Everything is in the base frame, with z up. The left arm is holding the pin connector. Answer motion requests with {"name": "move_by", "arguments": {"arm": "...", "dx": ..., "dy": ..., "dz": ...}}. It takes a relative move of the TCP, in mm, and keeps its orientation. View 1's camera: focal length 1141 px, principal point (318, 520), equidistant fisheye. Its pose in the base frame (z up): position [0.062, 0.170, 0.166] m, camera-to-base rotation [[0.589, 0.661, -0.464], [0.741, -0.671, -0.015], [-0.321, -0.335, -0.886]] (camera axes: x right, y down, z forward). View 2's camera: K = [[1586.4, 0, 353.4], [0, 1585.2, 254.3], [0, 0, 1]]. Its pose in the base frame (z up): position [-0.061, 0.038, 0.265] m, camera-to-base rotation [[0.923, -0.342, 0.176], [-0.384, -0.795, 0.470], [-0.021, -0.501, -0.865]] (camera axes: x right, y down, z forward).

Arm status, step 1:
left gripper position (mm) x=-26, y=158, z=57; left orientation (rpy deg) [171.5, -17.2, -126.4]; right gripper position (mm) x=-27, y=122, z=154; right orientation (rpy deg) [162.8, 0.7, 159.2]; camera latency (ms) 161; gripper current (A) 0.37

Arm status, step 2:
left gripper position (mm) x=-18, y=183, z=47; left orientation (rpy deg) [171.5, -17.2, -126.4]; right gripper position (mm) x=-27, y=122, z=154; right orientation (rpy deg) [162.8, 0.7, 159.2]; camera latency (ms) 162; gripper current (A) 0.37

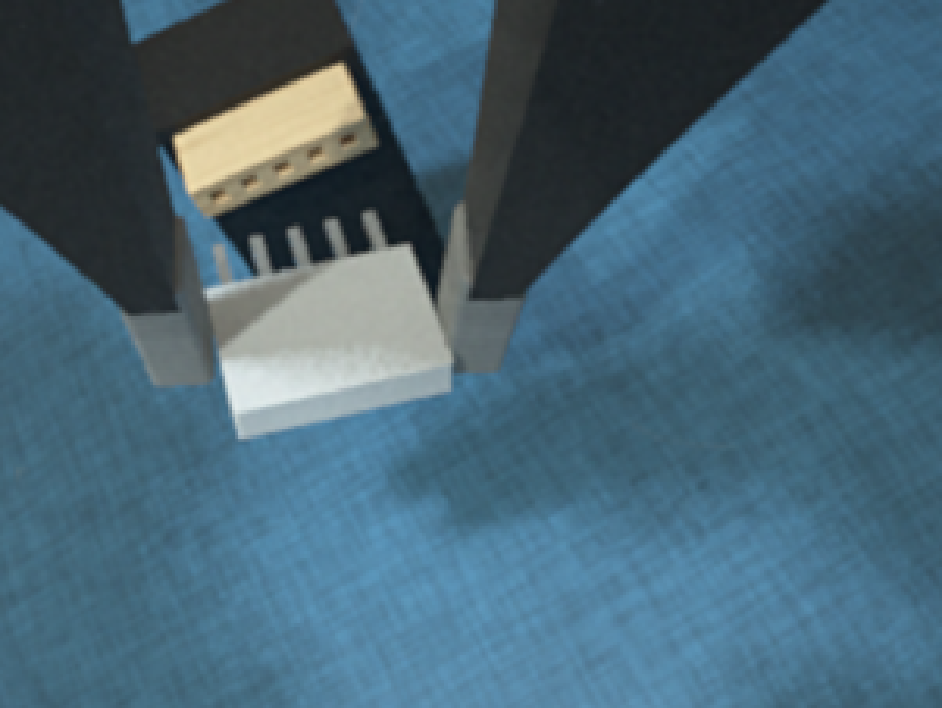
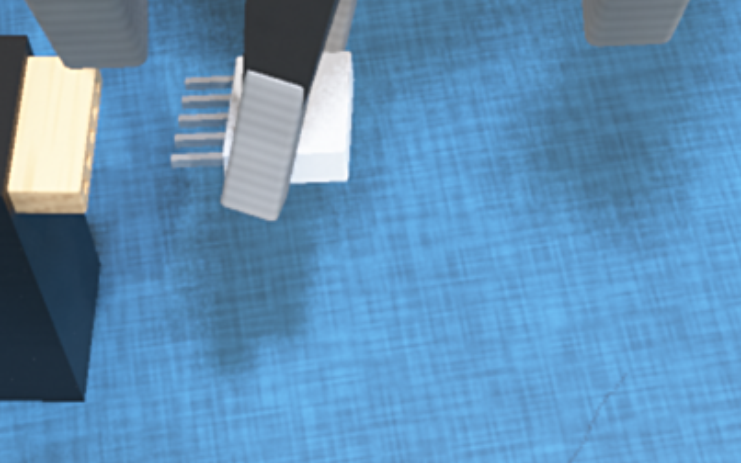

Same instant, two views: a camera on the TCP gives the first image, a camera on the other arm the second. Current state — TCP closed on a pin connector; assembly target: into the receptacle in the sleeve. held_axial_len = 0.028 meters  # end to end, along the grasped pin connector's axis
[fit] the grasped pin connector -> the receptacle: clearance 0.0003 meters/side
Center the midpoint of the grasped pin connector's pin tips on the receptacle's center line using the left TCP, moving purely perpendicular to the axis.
{"name": "move_by", "arguments": {"arm": "left", "dx": 0, "dy": 1, "dz": -5}}
